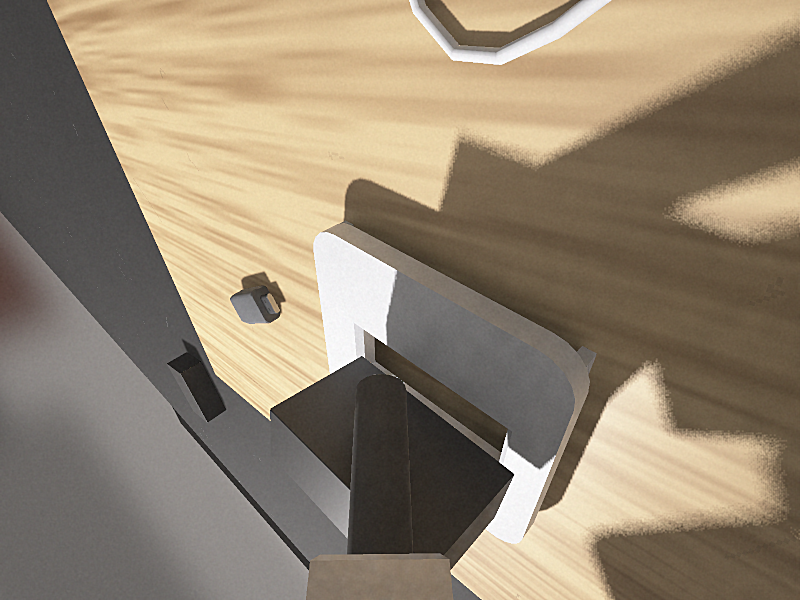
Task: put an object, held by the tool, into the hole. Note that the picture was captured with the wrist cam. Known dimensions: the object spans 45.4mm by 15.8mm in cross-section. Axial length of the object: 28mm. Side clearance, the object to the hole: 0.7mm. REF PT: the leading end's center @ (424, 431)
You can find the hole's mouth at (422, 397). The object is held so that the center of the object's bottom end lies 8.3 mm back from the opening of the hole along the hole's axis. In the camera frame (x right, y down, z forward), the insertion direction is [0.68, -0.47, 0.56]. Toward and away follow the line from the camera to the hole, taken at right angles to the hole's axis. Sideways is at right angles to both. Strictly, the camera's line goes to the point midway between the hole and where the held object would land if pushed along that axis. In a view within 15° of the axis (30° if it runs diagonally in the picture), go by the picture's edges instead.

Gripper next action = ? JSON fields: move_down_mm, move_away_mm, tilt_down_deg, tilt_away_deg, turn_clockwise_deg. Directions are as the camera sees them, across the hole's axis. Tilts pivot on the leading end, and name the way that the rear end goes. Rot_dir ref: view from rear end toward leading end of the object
{"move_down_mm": -6.3, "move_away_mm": 4.8, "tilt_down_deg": 4, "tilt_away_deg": 9, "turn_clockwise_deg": -2}

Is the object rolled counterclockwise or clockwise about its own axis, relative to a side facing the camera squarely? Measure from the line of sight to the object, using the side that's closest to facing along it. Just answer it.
Counterclockwise

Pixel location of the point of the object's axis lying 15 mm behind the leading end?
(380, 467)

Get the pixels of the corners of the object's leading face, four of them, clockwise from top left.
(362, 355), (515, 473), (495, 516), (356, 399)

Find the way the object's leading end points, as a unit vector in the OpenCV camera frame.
[0.68, -0.33, 0.66]

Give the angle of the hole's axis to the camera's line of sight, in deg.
61

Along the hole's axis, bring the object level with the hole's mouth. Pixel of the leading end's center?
(446, 410)

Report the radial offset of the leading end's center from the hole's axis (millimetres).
8.0
